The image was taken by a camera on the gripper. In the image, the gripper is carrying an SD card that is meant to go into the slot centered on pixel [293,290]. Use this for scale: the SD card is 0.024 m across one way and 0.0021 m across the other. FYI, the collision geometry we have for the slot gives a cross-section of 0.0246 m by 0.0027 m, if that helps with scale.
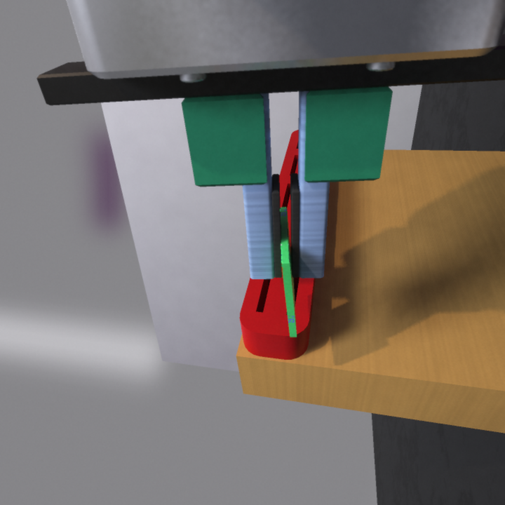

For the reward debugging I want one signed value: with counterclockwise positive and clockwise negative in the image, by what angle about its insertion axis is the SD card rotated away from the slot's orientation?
9°

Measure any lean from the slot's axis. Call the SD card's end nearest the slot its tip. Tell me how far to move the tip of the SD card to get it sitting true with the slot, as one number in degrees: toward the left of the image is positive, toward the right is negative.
3°

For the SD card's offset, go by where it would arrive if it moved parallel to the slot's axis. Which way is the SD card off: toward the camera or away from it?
Toward the camera, 18.6 mm.

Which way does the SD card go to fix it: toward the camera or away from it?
Away from the camera, 18.6 mm.

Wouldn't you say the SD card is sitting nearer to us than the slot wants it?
Yes

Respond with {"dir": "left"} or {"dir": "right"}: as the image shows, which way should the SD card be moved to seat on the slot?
{"dir": "right"}

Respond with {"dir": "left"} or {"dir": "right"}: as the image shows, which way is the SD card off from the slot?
{"dir": "left"}
